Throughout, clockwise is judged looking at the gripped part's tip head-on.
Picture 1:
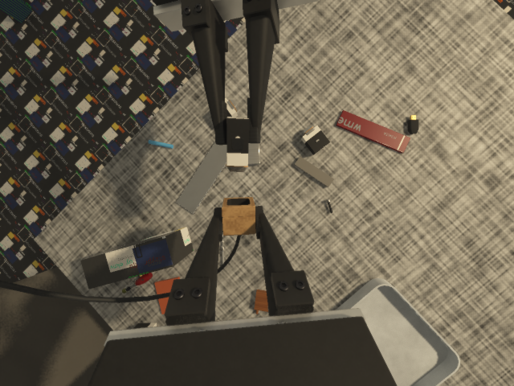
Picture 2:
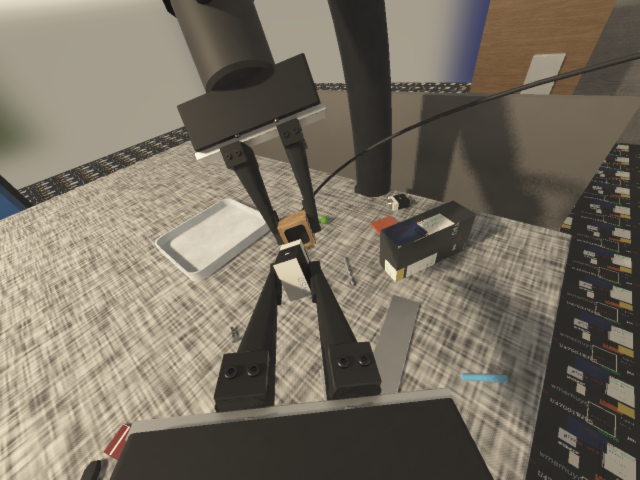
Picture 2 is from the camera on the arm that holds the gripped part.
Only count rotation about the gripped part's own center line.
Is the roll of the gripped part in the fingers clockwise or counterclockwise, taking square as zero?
Clockwise
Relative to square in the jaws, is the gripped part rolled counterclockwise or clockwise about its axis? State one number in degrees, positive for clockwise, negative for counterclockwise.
20.0
